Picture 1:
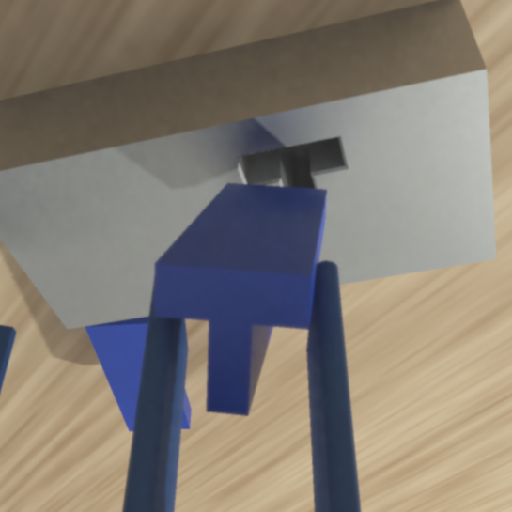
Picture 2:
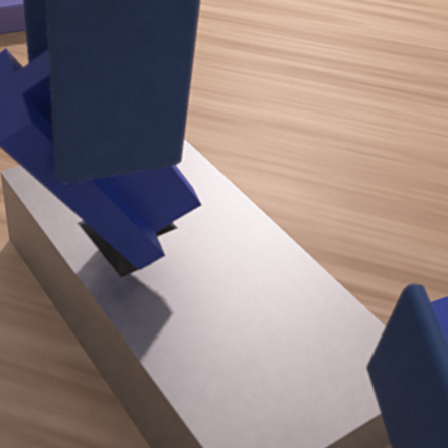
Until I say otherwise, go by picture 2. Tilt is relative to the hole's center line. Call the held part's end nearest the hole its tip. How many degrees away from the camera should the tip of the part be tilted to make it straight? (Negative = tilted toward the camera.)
-20°

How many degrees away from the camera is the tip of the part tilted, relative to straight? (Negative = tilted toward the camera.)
20°

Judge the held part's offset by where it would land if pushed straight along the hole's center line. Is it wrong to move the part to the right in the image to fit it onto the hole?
Yes

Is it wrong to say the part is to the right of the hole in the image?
No

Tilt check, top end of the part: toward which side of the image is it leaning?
Left

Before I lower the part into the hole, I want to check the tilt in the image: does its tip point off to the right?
Yes

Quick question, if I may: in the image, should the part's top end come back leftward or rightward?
It should come back 26° rightward.

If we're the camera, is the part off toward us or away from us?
toward us

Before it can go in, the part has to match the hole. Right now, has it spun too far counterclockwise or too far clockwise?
clockwise

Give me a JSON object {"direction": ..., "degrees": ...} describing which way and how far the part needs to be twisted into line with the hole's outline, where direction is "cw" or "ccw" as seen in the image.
{"direction": "ccw", "degrees": 15}
